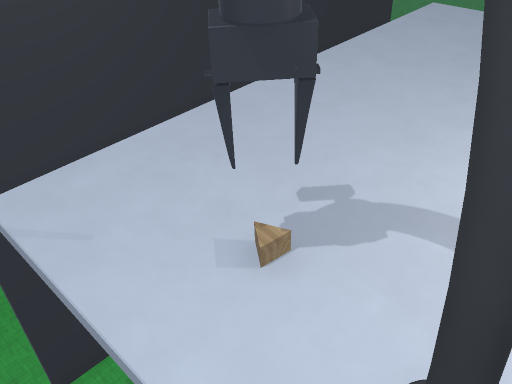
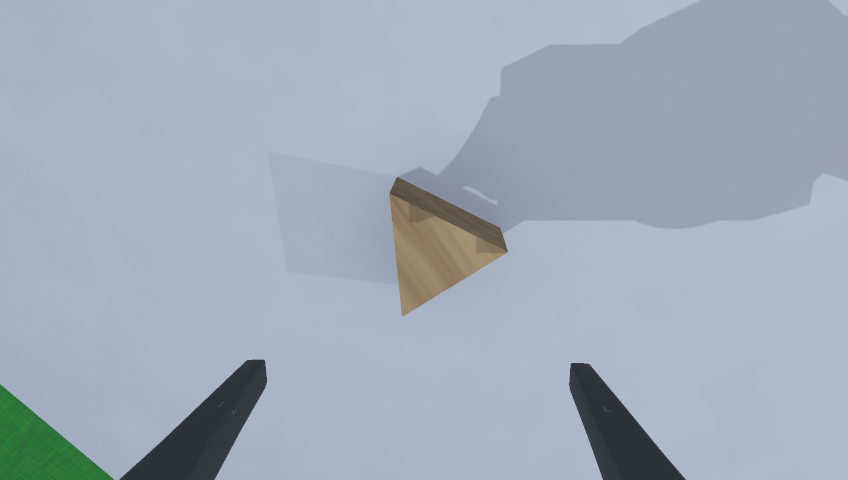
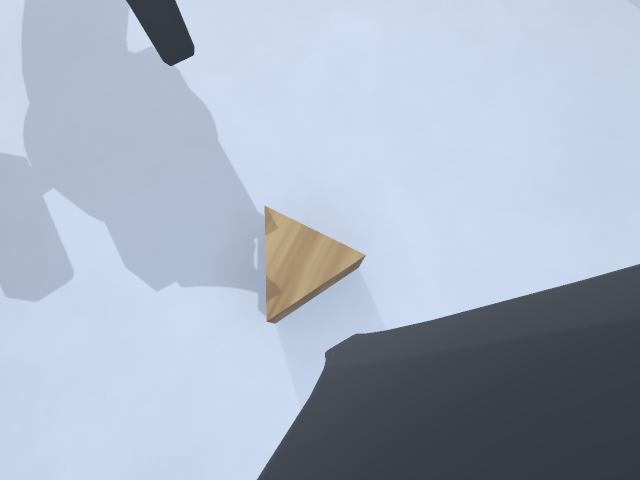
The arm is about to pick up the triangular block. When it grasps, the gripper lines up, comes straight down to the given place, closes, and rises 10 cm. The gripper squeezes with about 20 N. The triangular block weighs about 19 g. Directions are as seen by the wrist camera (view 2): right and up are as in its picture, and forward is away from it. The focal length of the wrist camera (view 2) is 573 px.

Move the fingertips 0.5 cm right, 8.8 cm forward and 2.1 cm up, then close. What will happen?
A finger catches its edge, and pushes it aside.

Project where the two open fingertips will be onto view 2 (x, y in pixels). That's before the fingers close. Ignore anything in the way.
(346, 259) and (521, 259)

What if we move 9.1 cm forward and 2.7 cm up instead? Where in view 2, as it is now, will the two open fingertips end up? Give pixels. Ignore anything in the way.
(333, 242) and (506, 242)

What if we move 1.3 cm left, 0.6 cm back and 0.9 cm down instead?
(195, 424) and (514, 429)

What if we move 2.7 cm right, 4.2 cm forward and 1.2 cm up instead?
(401, 294) and (628, 296)

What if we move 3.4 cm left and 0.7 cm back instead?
(85, 379) and (403, 382)

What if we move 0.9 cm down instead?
(266, 413) and (569, 417)

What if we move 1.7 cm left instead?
(188, 371) and (489, 374)

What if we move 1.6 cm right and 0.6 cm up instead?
(339, 344) and (644, 346)
